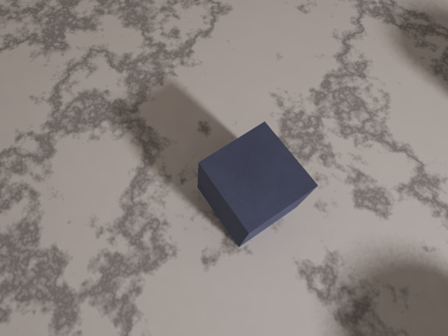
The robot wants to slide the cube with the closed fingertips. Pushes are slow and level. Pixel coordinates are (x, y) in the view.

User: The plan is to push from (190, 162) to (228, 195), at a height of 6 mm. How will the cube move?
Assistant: It slides, and turns counterclockwise by about 30° (seen from above).
